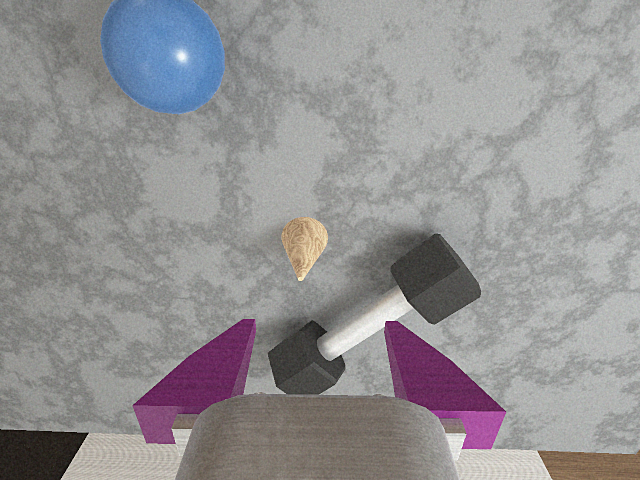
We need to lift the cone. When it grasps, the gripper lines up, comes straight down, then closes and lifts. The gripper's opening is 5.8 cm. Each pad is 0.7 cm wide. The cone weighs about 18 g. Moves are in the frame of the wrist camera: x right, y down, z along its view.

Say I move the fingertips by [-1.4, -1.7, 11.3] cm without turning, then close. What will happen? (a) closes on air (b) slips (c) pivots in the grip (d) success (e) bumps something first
d

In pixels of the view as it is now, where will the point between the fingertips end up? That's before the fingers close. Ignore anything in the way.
[301, 268]

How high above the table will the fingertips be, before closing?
4.8 cm

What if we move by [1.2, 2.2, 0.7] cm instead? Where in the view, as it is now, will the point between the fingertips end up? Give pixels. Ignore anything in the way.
[345, 368]

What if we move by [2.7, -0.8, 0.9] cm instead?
[376, 303]

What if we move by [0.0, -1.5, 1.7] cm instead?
[320, 285]

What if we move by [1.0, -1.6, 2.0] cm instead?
[339, 284]

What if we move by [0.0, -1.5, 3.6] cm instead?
[320, 281]

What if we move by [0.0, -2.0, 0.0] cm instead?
[320, 280]

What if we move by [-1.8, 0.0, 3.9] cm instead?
[288, 307]

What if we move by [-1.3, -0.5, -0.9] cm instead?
[289, 317]
